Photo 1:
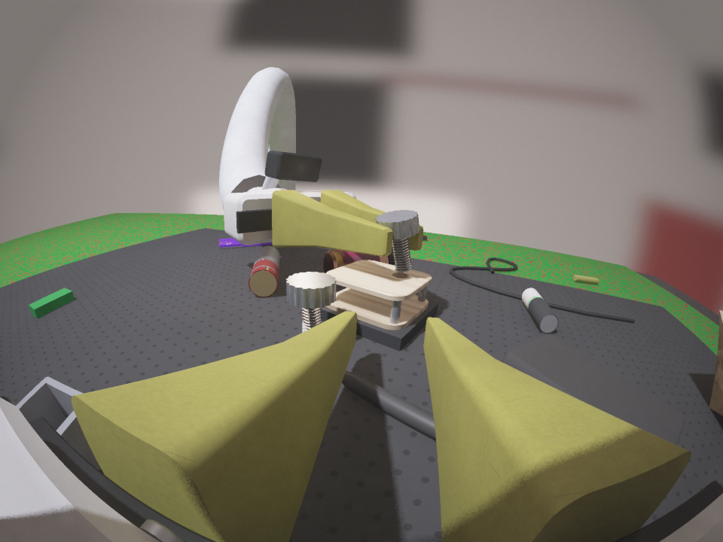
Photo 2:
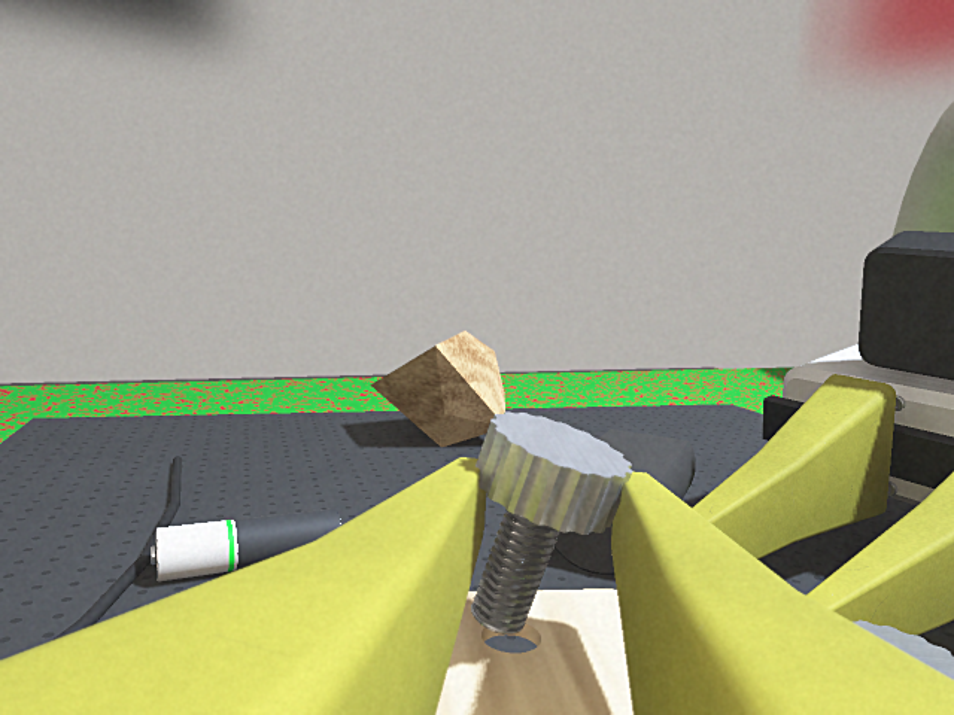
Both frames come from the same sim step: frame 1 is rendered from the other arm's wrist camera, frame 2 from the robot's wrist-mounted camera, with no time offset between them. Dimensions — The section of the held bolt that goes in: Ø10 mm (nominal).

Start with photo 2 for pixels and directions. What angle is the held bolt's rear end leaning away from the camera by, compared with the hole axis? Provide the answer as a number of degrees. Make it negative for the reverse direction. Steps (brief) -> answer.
If it were straight, the held bolt would be seen about 62° from end-on
It's seen about 59° from end-on
Its rear end leans 62 - 59 = 3° towards the camera, so its tip points away from the camera
Final answer: -3
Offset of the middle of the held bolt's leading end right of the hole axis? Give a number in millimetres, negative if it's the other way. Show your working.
Tip at (496, 617), hole at (511, 636)
Gap along the axis ≈ 3.4 mm
Pushed straight in, it lands at (495, 635)
Its miss has a component of 15.5 px left
Scale that way ≈ 5.79 px/mm
Offset = 15.5 / 5.79 = 2.7 mm
Final answer: -2.7
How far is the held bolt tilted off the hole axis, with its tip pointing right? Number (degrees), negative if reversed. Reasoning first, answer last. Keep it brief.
Tip at (496, 617)
30 mm back along its center line: (554, 461)
If it were straight, that would be at (506, 448)
The difference has a component of 48.5 px right
At about 6.1 px/mm, that's 48.5 / 6.1 = 8.0 mm
Its rear end leans asin(8.0 / 30) = 15° that way, so its tip points left
Final answer: -15
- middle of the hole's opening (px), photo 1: (400, 275)
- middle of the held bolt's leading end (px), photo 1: (403, 269)
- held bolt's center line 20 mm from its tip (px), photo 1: (399, 238)
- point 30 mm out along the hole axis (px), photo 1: (405, 225)
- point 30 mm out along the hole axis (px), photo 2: (521, 468)
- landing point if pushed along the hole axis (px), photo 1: (403, 274)
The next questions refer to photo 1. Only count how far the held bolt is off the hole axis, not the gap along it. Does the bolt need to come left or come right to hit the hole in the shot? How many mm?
Left, 1.5 mm
